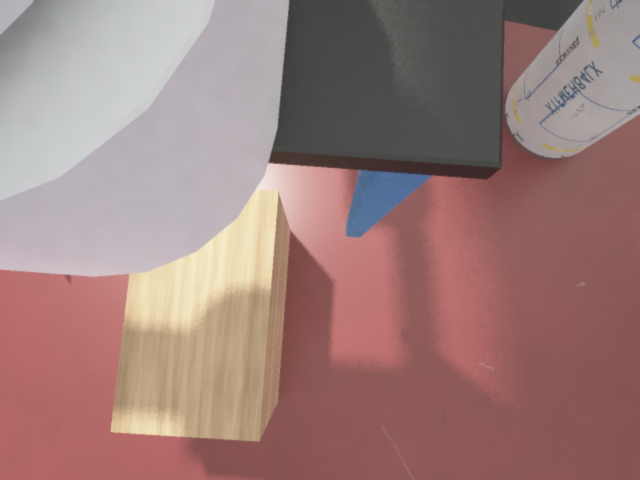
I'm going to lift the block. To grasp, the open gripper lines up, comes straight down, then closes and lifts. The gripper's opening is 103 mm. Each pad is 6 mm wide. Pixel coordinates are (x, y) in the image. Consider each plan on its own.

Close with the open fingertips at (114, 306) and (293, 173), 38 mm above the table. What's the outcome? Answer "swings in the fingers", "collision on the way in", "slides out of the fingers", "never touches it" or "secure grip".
slides out of the fingers

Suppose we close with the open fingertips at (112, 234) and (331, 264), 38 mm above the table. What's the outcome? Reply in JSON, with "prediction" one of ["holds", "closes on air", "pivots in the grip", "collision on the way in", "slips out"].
{"prediction": "holds"}

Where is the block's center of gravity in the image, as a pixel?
(219, 309)

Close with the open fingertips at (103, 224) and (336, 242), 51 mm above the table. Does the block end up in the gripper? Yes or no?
Yes

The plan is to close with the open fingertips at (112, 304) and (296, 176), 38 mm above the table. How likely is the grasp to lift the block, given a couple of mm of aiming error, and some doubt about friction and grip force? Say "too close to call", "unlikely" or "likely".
unlikely

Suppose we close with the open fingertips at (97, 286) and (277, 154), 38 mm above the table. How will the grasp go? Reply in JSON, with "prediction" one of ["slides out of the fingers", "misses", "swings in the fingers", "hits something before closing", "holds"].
{"prediction": "slides out of the fingers"}

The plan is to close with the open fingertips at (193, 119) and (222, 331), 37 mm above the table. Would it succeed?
No

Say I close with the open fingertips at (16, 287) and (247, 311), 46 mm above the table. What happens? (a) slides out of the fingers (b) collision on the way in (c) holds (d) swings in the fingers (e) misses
b
